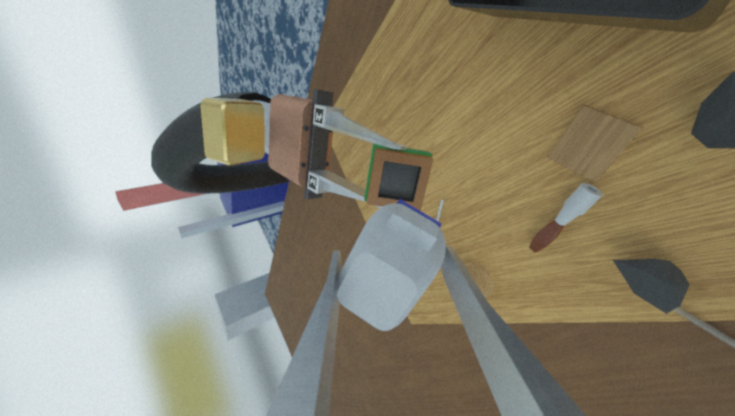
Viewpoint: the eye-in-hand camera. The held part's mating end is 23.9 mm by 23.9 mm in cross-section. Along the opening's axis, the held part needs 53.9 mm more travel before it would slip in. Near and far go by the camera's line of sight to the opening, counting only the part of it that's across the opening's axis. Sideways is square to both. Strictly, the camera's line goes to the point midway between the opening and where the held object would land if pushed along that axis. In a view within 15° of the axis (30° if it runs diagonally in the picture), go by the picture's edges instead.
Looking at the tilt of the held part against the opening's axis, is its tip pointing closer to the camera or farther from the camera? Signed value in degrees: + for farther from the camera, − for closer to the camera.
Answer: 12.4
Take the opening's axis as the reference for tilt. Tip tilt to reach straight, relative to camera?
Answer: 12.4° toward the camera.
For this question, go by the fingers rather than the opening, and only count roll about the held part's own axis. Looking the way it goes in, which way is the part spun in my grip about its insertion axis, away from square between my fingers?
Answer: Clockwise
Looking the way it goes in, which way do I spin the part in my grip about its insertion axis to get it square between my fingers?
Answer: Counterclockwise
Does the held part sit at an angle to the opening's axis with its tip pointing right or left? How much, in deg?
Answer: 16.8° right
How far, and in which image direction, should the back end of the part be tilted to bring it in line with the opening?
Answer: 16.8° to the right
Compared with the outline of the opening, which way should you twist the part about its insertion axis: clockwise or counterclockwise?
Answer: Twist it counterclockwise.
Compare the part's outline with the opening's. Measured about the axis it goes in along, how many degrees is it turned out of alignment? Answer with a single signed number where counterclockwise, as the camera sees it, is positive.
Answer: -16.5 degrees
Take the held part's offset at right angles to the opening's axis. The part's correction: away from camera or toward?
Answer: Toward the camera.
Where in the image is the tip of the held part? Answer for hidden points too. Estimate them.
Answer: (409, 228)
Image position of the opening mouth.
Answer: (399, 182)
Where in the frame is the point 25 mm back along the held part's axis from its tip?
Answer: (399, 248)
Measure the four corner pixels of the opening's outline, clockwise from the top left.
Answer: (384, 161), (421, 167), (413, 201), (378, 196)
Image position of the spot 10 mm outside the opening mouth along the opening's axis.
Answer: (401, 186)
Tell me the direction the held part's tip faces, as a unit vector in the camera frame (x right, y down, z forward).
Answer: [0.32, -0.28, 0.90]
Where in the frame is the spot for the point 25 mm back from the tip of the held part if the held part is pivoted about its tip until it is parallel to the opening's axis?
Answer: (419, 253)
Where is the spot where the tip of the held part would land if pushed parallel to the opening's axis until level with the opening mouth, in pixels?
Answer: (396, 195)
